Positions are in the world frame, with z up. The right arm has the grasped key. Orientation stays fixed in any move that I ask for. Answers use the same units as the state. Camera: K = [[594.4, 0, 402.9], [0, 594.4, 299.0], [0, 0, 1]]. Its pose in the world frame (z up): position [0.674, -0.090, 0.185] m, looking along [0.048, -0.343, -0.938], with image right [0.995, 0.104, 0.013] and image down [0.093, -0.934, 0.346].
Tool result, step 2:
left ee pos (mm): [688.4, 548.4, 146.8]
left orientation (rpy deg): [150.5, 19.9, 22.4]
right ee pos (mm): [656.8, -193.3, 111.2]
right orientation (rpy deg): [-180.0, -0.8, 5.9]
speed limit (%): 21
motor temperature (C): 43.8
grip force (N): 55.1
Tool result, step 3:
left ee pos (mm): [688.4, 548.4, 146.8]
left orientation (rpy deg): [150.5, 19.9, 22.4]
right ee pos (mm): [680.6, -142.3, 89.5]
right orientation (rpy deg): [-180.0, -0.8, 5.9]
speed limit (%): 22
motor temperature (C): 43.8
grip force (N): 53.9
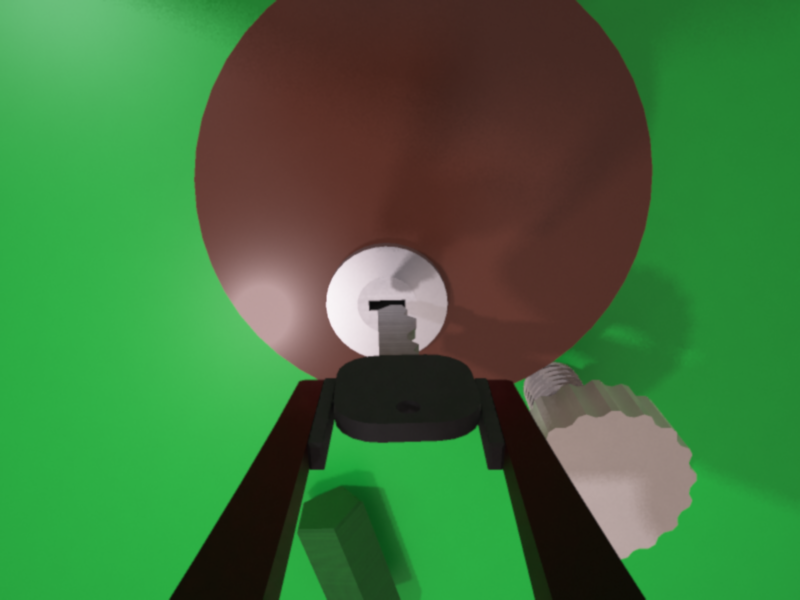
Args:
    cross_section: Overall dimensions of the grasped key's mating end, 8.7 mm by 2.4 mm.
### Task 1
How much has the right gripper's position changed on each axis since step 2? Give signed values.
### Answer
[23.8, 51.0, -21.7]

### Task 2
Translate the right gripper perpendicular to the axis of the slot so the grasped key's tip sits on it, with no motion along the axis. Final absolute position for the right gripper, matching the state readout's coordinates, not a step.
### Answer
[678.6, -144.1, 89.5]
